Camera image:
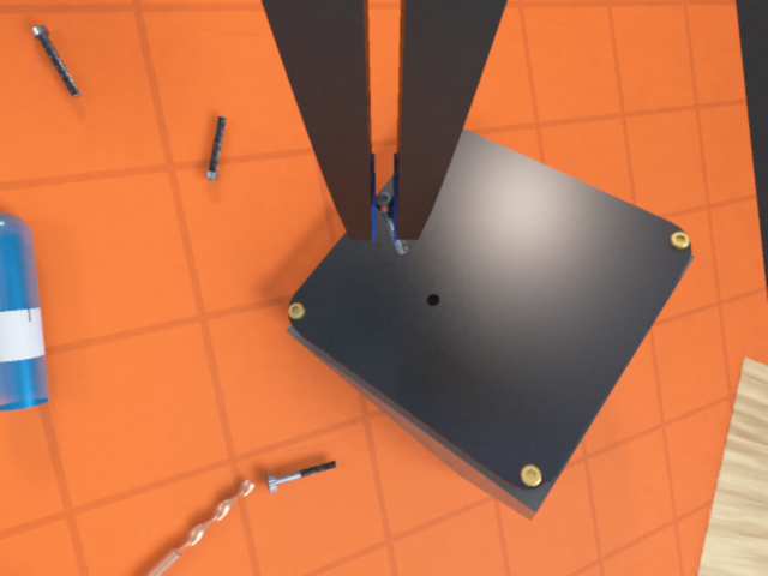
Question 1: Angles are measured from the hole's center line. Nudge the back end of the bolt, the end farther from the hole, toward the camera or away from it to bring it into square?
Toward the camera

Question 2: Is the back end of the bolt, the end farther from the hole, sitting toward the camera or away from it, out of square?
Away from it

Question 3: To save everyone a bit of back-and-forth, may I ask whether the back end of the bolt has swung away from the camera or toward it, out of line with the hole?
Away

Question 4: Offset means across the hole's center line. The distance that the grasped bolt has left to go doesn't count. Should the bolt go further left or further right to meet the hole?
right

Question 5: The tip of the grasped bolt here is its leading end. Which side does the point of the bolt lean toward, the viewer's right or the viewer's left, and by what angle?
The viewer's right, 2°
